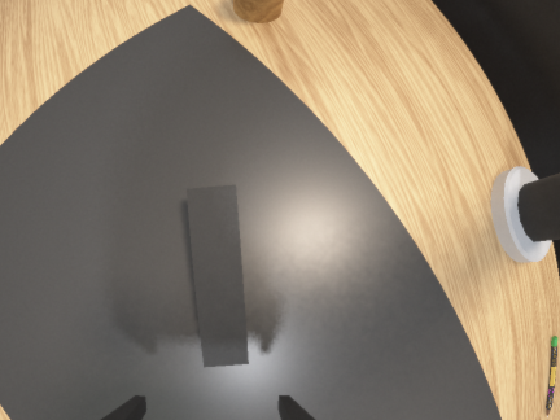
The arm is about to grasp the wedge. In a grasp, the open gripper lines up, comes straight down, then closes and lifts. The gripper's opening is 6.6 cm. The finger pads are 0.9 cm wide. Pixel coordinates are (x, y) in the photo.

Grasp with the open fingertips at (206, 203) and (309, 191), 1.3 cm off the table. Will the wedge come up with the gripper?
No
